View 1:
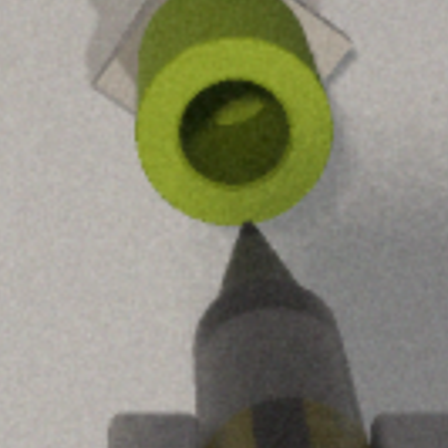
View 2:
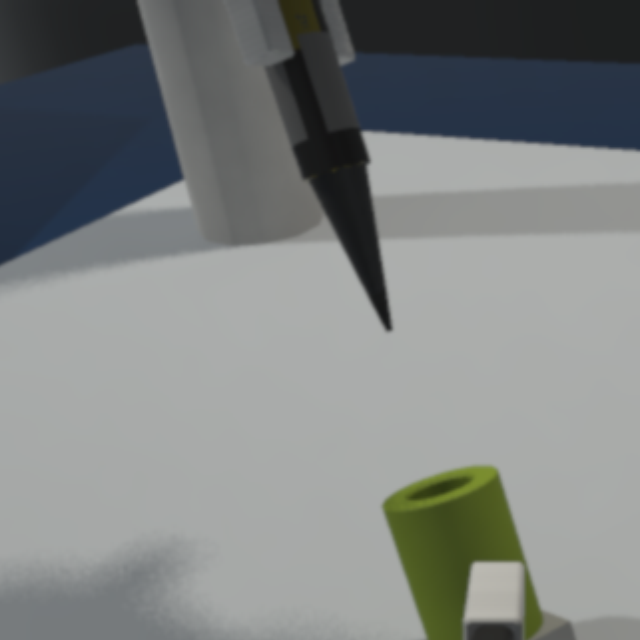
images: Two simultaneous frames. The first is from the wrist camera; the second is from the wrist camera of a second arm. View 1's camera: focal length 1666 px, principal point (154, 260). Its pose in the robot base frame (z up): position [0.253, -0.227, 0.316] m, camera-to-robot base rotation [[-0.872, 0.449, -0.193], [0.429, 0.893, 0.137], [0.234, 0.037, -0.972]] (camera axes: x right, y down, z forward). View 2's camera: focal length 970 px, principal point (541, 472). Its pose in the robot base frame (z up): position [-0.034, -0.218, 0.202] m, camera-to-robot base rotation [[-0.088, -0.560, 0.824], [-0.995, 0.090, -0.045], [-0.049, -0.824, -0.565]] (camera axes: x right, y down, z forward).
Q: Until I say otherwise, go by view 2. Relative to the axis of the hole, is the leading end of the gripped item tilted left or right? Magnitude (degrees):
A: 0°
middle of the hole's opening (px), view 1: (234, 134)
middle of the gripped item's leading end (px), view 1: (247, 225)
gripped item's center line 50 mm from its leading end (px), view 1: (272, 383)
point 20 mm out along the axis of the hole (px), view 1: (240, 173)
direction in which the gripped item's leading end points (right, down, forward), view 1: [0.00, -0.37, 0.93]
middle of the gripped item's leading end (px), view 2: (389, 331)
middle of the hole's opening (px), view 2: (439, 486)
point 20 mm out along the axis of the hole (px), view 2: (417, 415)
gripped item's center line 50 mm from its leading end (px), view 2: (324, 133)
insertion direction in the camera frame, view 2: [0.27, 0.93, 0.24]
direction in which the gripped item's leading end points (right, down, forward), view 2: [0.28, 0.93, 0.24]
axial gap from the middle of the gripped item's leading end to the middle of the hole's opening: 43 mm
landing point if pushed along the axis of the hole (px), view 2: (439, 486)
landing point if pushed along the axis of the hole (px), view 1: (234, 134)
